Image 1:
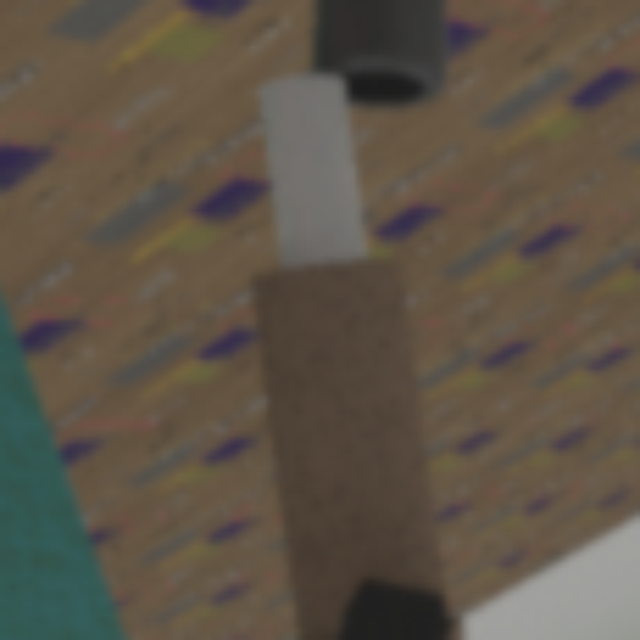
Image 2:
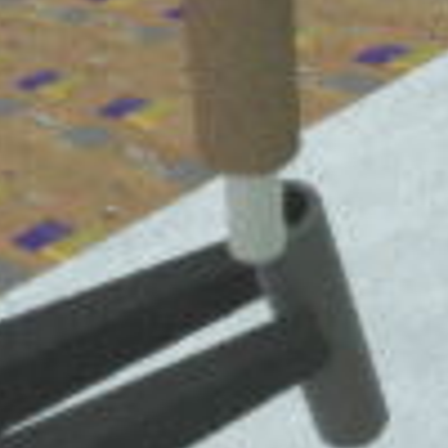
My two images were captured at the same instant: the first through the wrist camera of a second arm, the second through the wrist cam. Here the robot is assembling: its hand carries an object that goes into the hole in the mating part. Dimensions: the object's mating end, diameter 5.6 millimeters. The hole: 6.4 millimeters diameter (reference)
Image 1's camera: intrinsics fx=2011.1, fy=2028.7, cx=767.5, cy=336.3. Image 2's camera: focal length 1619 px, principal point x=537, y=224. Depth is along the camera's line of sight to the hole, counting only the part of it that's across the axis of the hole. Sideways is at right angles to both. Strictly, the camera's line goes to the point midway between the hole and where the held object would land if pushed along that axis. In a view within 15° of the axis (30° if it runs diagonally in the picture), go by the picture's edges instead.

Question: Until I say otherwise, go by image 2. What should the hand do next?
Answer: Tilt the object's tail end 12° to the left and 5° nearer to the camera, pivoting on its leading end. Move the object 3.4 mm to the right and 4.5 mm further from the camera. Then push it straight in.
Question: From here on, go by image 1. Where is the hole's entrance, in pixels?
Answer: x=379, y=87
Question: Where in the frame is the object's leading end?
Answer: x=301, y=83
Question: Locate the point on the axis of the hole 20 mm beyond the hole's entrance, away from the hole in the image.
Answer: x=377, y=371
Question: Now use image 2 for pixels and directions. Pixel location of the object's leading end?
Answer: x=257, y=245
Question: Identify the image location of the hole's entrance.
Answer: x=279, y=209
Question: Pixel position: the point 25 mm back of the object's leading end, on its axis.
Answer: x=241, y=39
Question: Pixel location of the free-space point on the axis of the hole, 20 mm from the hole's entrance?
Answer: x=230, y=70
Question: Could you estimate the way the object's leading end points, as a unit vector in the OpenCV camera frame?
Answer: [-0.05, 0.77, 0.64]
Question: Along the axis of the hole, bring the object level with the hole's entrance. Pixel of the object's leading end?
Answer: x=258, y=249
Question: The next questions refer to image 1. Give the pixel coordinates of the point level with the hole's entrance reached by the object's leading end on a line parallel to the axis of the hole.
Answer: x=301, y=73
